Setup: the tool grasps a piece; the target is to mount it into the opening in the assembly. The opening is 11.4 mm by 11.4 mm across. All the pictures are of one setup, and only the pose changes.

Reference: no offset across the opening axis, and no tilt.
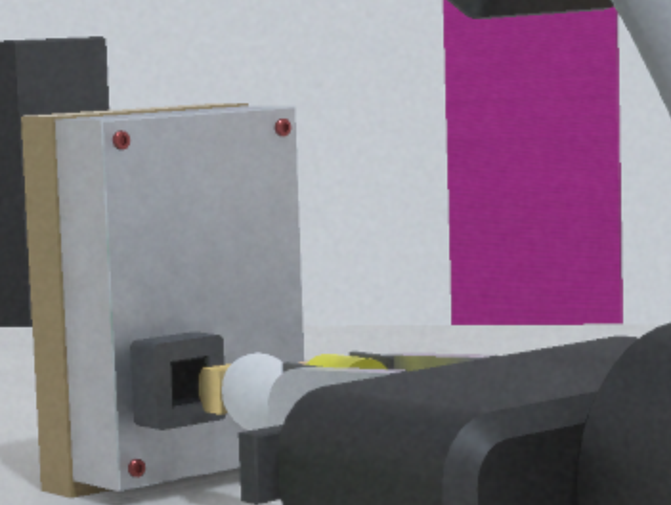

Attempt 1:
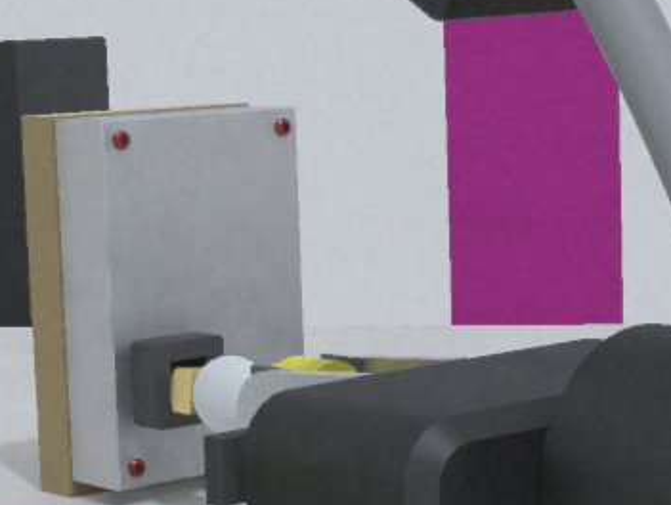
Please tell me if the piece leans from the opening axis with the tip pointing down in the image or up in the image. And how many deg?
0.0 degrees
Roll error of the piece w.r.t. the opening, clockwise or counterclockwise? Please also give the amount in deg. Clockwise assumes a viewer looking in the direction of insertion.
clockwise, 6.9 degrees
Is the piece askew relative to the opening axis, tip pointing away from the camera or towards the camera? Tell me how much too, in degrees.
0.0 degrees

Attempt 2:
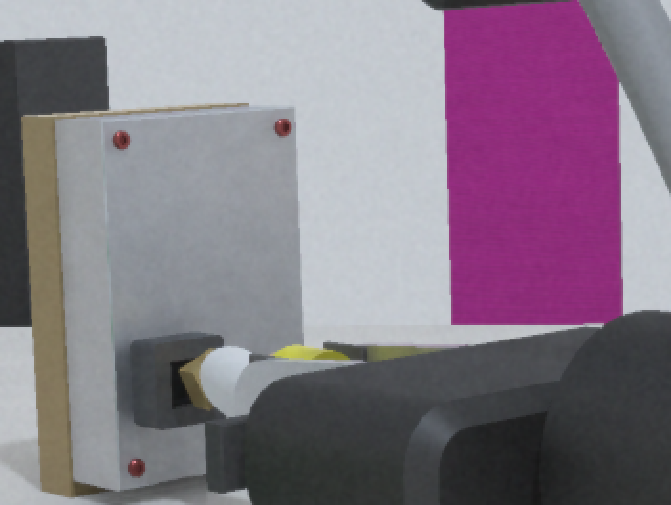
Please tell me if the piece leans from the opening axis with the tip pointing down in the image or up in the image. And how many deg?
up, 0.7 degrees
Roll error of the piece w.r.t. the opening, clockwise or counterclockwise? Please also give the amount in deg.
counterclockwise, 23.8 degrees
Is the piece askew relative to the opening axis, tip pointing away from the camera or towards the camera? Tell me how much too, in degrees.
away, 3.6 degrees

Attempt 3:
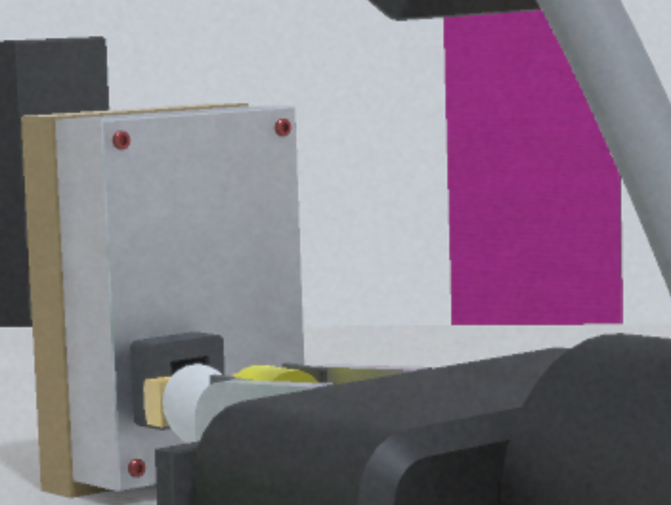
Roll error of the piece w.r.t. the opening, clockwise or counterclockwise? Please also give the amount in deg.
0.0 degrees
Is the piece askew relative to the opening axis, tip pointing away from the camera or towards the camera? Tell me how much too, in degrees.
away, 4.7 degrees

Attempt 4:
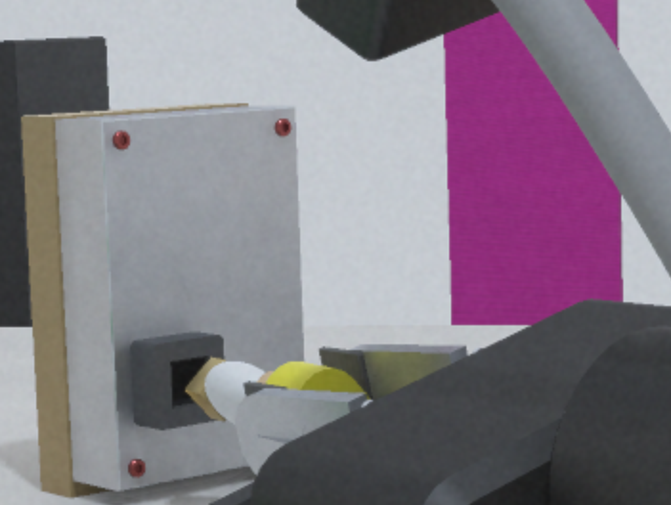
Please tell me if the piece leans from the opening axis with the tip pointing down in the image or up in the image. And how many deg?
up, 2.2 degrees
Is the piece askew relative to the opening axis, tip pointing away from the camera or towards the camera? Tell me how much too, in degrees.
away, 6.0 degrees

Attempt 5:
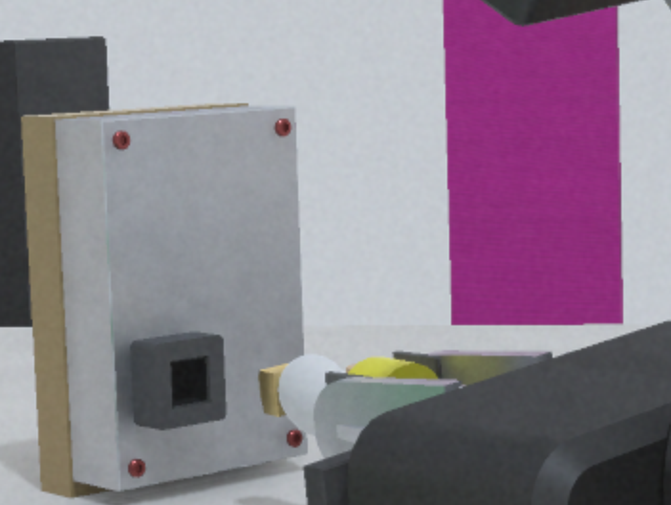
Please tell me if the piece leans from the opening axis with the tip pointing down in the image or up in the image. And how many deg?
up, 2.0 degrees
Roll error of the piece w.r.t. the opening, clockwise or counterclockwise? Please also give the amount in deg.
counterclockwise, 5.1 degrees
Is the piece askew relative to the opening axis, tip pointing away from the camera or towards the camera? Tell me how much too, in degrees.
away, 6.3 degrees

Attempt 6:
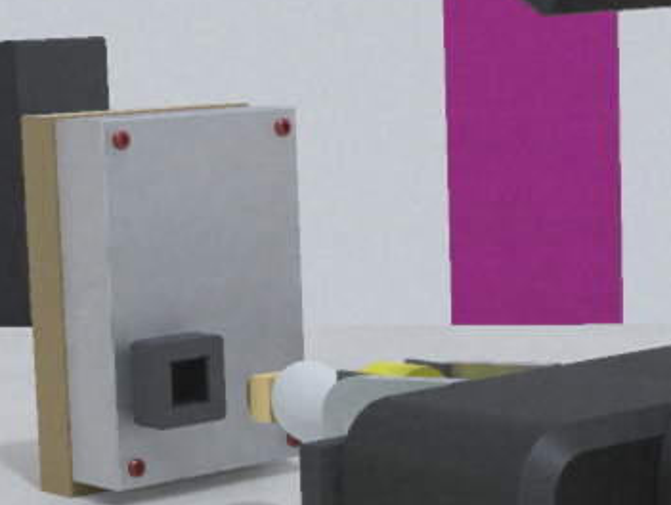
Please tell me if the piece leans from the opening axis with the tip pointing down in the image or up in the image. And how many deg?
0.0 degrees
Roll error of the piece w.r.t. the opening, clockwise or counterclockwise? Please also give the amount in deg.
0.0 degrees
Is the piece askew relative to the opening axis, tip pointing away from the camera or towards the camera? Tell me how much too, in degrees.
0.0 degrees

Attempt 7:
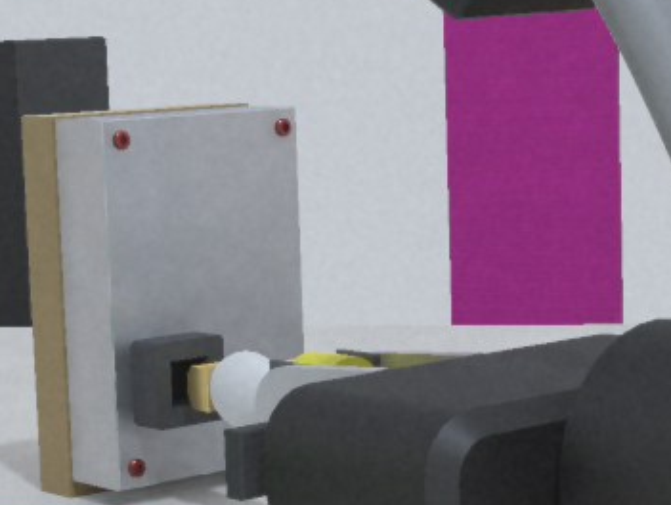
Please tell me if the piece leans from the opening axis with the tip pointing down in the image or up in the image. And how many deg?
down, 0.1 degrees
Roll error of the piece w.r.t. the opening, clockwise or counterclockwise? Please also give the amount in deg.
0.0 degrees
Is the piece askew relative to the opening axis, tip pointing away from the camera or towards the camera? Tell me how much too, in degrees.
0.0 degrees
